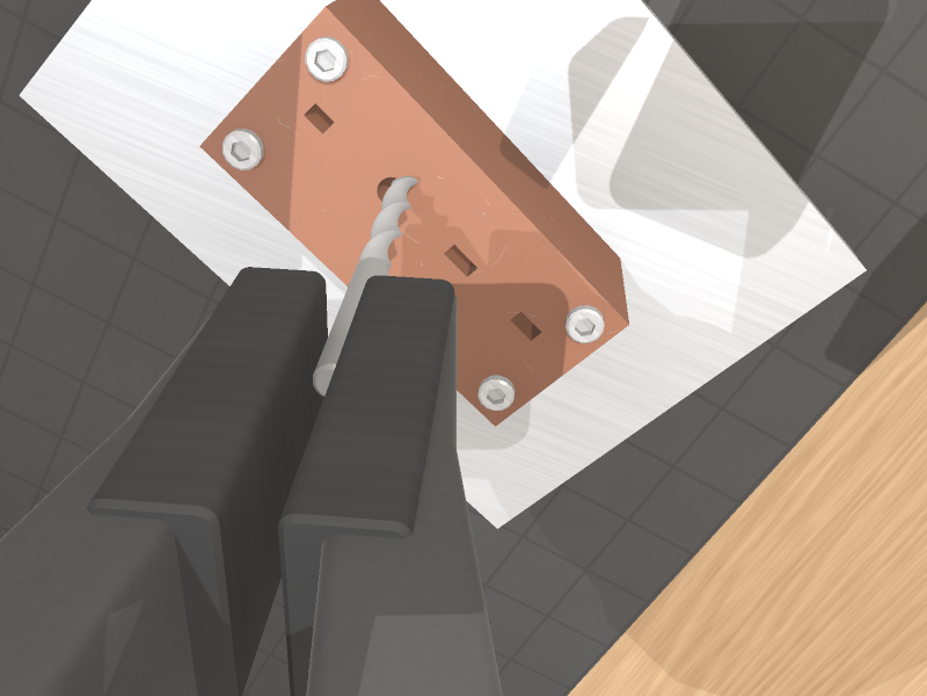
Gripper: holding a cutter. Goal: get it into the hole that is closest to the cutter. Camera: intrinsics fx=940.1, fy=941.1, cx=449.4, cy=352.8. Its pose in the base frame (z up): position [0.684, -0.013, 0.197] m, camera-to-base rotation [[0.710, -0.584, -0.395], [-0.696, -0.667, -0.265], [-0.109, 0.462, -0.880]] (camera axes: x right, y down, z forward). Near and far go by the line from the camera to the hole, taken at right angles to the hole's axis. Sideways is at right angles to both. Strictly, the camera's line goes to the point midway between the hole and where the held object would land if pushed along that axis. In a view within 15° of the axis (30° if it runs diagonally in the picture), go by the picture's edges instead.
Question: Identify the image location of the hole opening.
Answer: (391, 191)
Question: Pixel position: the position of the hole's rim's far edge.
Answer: (385, 204)
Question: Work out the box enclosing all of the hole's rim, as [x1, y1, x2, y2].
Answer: [377, 177, 406, 206]
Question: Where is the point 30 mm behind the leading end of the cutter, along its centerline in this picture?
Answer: (377, 256)
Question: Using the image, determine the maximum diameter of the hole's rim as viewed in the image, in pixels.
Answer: 30 px
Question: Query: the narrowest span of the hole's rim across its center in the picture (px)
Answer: 28 px
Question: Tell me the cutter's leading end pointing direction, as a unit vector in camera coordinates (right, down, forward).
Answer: [0.08, -0.49, 0.87]
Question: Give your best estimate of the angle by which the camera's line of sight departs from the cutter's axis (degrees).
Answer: 21°
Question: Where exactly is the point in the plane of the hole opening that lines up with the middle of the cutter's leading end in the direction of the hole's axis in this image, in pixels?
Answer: (405, 179)
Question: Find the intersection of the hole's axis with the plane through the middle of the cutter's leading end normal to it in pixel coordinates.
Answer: (390, 195)
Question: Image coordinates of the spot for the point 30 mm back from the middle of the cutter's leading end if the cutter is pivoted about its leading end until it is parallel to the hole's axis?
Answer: (370, 249)
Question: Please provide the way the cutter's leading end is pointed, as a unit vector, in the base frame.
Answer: [0.00, 0.05, -1.00]
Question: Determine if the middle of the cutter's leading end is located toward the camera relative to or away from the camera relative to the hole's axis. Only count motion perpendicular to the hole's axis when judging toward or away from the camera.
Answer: toward
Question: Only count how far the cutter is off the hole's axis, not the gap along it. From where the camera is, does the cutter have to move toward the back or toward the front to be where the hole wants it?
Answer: back
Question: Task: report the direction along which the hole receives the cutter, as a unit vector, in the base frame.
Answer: [0.00, 0.00, -1.00]
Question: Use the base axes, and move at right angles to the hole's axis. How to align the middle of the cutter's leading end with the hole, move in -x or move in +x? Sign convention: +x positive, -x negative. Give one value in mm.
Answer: -3.3
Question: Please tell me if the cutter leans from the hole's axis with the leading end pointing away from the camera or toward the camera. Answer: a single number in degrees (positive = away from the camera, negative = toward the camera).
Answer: -1
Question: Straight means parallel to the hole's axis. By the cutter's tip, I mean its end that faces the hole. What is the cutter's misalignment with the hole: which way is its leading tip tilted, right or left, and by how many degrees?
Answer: Left, 2 degrees
